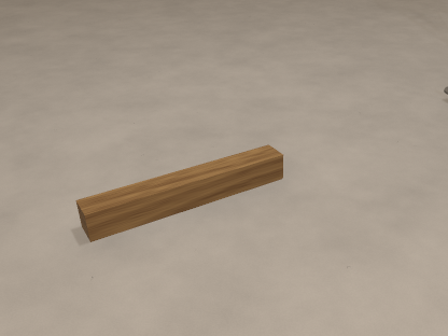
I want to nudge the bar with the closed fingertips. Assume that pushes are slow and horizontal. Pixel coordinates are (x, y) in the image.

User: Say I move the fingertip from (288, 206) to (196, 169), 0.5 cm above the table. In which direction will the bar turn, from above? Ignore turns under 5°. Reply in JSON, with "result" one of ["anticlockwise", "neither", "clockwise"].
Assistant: {"result": "anticlockwise"}
